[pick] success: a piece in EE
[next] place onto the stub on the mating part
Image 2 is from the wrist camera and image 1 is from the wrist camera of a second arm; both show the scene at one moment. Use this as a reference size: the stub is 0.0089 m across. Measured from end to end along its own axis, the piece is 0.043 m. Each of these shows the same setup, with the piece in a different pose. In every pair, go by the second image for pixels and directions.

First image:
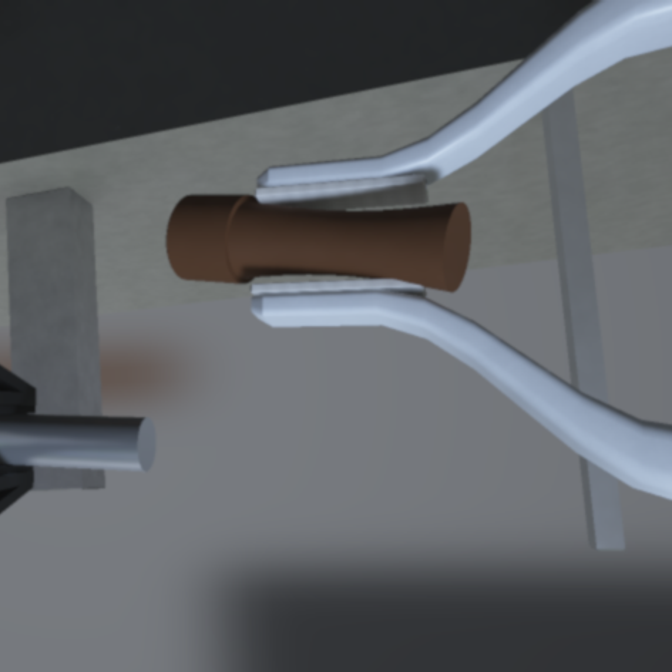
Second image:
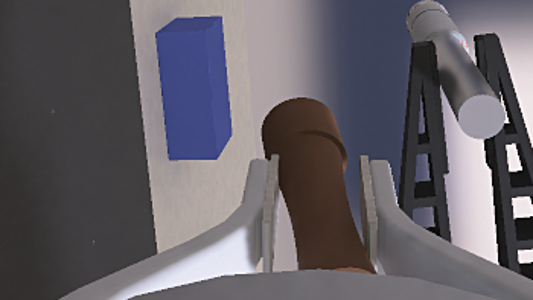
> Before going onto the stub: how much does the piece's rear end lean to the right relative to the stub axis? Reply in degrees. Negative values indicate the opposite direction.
6.1
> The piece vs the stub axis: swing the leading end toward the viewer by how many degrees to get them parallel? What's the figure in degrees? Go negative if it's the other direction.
-14.7

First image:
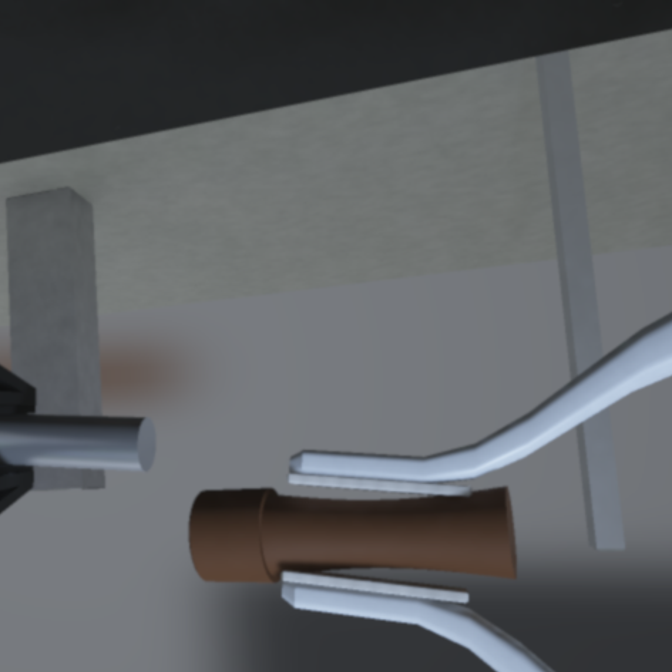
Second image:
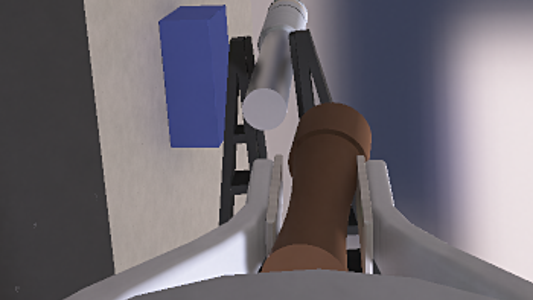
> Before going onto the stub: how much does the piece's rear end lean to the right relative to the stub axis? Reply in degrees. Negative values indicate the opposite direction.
-4.5
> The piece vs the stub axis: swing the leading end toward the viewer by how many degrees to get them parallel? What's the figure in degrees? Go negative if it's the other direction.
-6.1

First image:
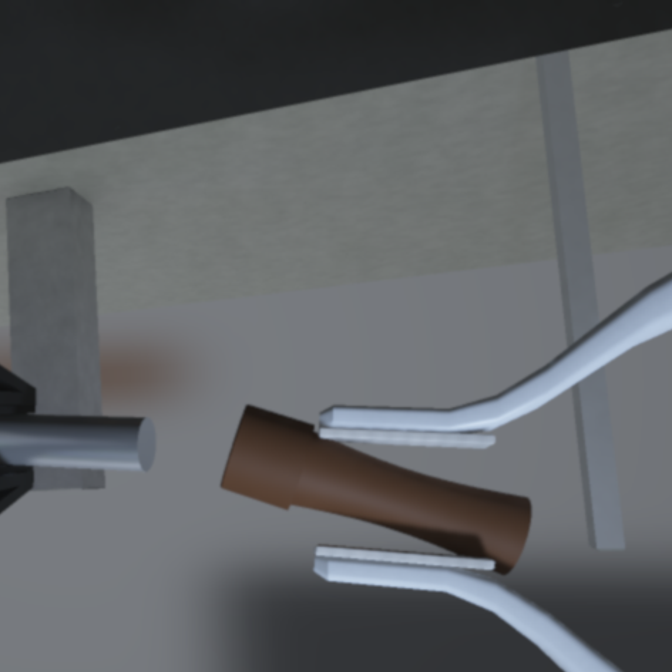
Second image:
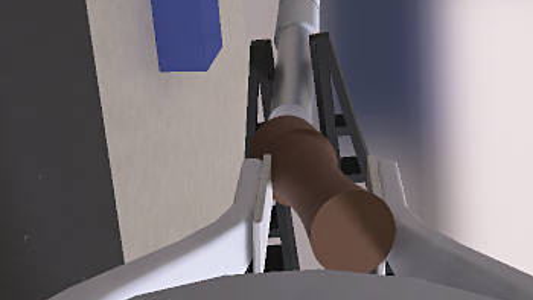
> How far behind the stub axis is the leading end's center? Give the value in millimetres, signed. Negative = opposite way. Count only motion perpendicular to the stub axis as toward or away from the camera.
-1.3
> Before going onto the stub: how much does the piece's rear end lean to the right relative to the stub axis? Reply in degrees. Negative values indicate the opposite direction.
13.7
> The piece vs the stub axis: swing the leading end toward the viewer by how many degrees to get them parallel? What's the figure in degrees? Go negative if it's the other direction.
14.9

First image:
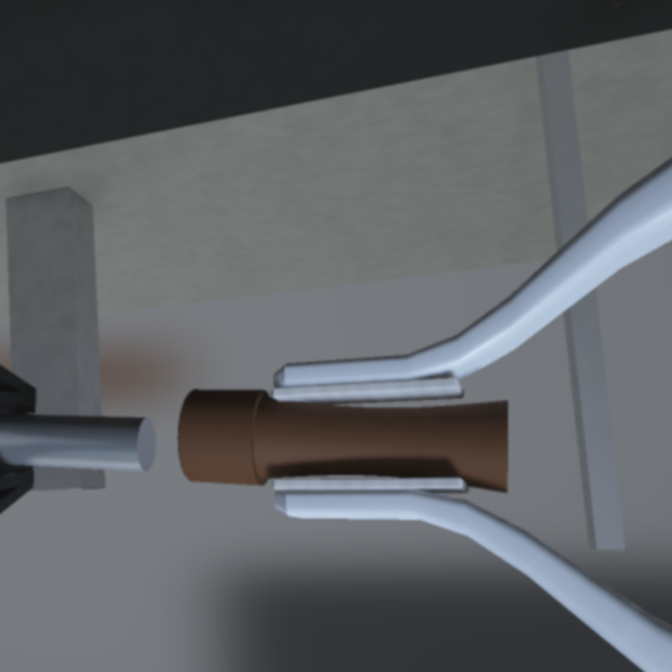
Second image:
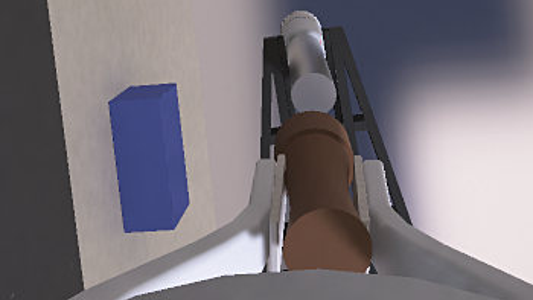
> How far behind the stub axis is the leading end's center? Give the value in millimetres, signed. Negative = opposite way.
7.2
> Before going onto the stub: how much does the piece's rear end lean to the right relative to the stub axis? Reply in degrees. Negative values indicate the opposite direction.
-0.1
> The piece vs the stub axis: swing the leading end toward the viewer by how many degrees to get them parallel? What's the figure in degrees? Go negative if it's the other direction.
-1.6

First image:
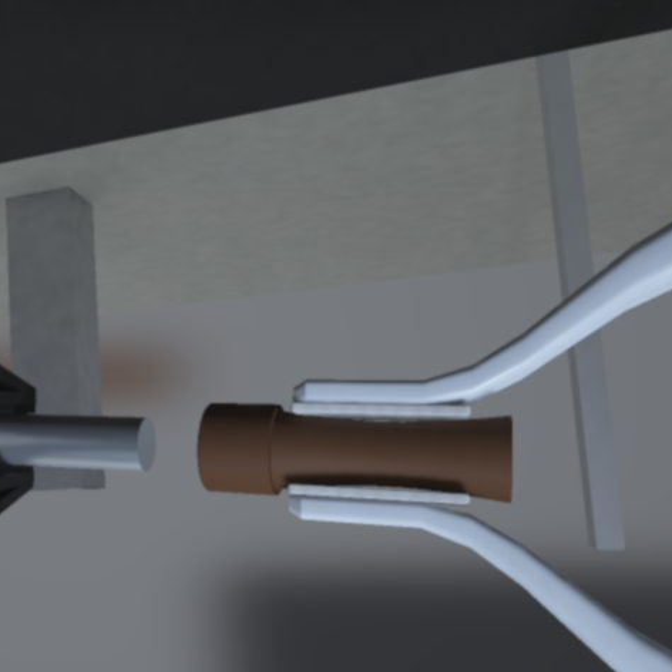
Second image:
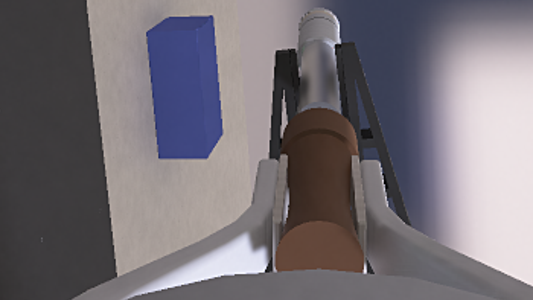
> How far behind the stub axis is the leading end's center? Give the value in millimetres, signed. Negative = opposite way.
0.0
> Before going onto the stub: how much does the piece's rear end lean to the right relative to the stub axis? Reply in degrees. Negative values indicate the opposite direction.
0.0
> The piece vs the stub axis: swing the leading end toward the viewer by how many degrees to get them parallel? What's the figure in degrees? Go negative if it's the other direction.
0.0
